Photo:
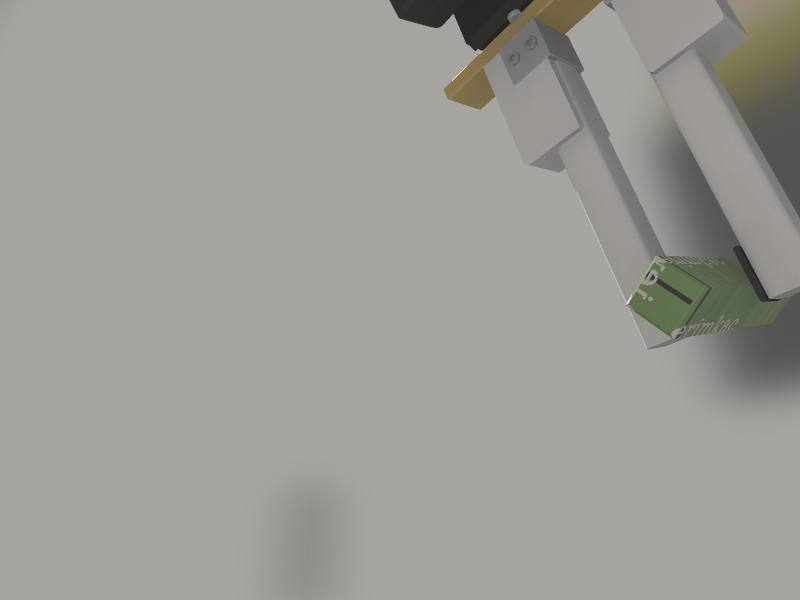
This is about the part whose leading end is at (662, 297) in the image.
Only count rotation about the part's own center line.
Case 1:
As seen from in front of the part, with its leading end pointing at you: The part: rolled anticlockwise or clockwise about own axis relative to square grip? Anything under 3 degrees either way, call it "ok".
Anticlockwise
